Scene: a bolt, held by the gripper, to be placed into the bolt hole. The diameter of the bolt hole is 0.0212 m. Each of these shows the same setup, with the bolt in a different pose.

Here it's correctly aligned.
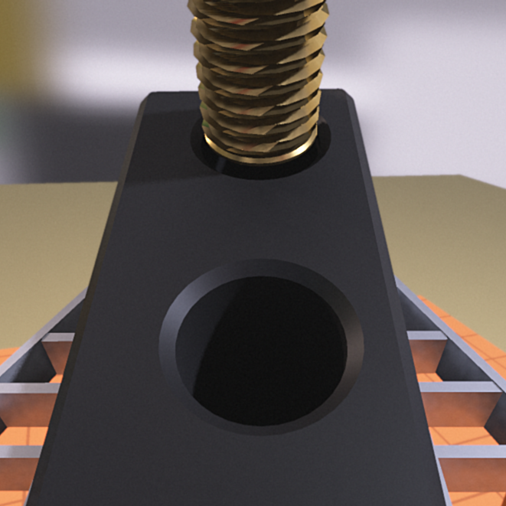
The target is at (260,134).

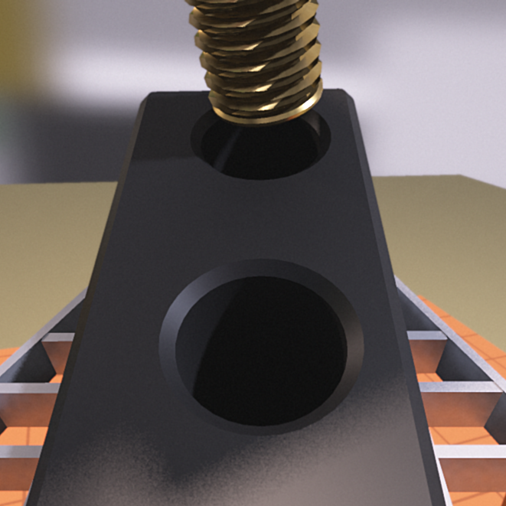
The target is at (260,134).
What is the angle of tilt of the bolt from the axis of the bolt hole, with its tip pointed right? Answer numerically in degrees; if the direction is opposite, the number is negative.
8.6

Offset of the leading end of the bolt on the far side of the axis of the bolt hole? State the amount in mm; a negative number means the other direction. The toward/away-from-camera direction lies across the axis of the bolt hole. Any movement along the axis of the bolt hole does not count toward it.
5

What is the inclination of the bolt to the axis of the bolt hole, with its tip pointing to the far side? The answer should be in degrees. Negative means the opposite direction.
-2.3

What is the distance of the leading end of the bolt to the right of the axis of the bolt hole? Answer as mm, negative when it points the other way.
1
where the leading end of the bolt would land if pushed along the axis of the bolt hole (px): (267,117)
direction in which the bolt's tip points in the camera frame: [0.17, 0.65, 0.74]

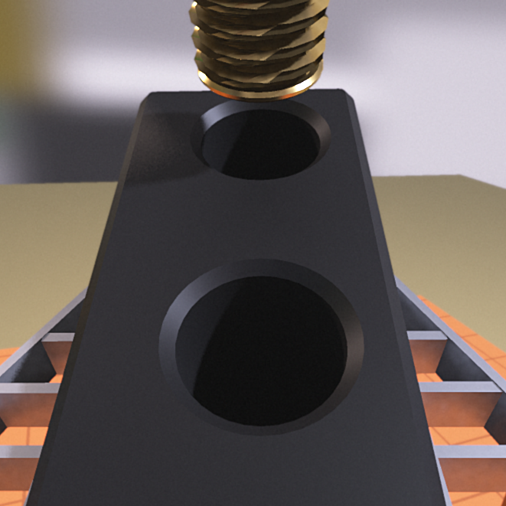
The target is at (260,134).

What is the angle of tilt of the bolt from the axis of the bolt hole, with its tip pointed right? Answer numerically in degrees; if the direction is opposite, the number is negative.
0.0

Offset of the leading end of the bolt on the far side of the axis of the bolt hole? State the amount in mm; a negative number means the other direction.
0

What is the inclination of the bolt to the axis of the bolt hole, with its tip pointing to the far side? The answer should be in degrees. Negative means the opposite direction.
0.0

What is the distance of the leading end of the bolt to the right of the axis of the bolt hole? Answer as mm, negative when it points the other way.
0
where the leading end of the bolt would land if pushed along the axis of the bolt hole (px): (260,135)
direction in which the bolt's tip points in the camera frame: [0.02, 0.63, 0.78]

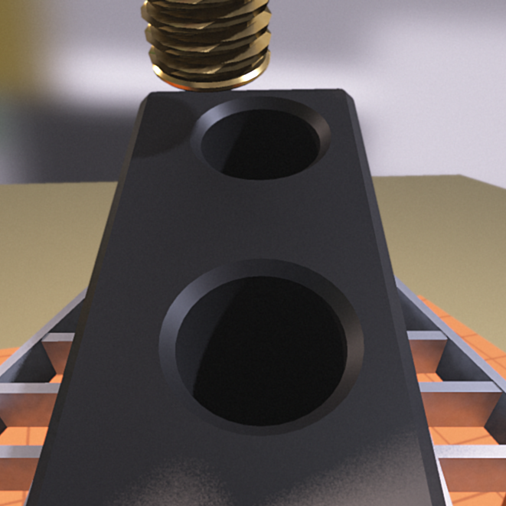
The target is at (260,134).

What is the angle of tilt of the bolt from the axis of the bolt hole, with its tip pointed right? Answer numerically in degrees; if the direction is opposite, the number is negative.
-0.2

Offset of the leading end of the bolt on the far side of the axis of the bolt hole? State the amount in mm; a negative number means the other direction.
6

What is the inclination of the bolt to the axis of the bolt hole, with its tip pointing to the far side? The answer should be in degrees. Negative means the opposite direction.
-0.9

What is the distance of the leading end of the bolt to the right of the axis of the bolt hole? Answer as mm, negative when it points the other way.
-8
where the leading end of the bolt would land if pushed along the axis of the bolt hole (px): (216,117)
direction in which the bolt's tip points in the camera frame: [0.02, 0.64, 0.77]

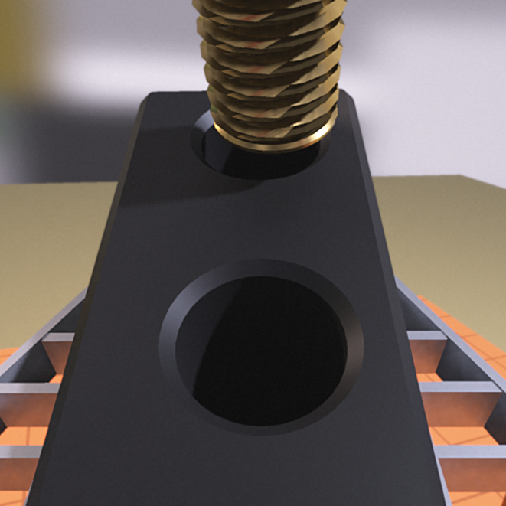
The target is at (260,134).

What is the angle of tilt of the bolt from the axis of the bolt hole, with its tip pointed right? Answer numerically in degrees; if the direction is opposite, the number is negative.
2.8

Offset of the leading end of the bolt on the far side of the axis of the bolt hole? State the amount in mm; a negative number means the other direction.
-5

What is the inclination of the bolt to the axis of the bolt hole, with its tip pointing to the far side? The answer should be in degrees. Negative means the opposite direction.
1.6

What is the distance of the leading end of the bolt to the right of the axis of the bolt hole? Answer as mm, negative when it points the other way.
2
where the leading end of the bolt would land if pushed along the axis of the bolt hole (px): (274,150)
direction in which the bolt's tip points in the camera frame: [0.07, 0.61, 0.79]

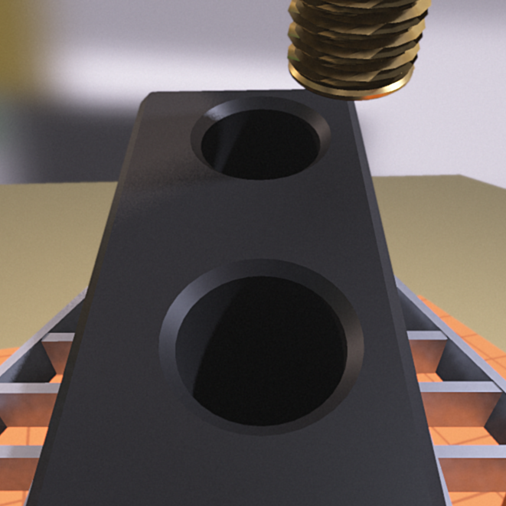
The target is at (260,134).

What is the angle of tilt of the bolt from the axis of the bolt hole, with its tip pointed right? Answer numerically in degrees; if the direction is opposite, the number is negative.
0.0

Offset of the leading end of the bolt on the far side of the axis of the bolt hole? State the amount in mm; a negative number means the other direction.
2

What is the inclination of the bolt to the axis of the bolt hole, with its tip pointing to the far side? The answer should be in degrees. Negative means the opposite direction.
0.0

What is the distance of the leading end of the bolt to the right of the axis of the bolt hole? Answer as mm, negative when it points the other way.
14
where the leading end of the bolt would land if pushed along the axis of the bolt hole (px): (340,130)
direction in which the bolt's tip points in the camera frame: [0.02, 0.63, 0.78]

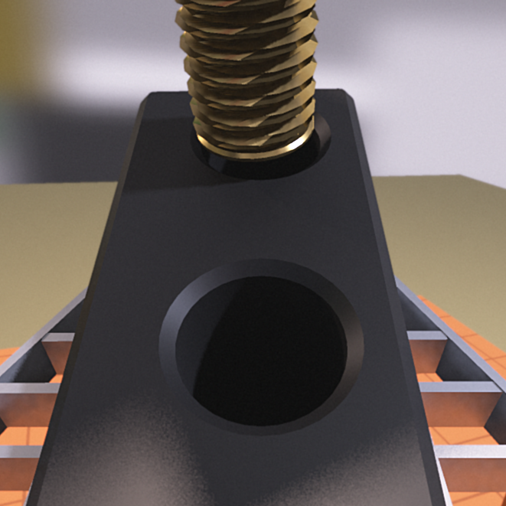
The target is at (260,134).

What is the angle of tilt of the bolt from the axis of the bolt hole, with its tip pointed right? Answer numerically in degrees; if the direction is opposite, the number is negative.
2.4

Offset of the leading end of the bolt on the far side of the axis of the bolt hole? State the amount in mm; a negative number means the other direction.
-3

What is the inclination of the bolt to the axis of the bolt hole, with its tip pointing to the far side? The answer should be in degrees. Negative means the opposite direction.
-2.7

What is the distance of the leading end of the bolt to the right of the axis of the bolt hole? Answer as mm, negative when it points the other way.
-1
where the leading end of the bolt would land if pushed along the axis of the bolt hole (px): (255,144)
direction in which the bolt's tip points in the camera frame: [0.06, 0.66, 0.75]

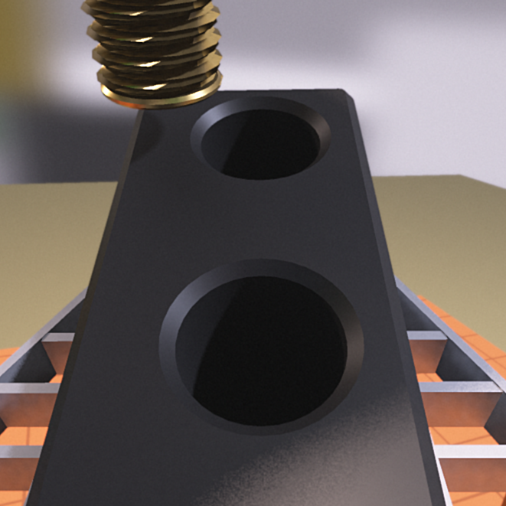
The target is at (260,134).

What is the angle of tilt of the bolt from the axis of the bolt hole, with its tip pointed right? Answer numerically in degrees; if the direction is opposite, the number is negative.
-1.9

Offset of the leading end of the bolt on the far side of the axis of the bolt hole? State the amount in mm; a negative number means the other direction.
3

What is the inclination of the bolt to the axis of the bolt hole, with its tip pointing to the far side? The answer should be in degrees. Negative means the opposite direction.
-8.1

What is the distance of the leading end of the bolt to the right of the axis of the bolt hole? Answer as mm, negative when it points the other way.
-16
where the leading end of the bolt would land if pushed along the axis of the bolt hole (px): (171,133)
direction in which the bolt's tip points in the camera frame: [0.00, 0.73, 0.68]
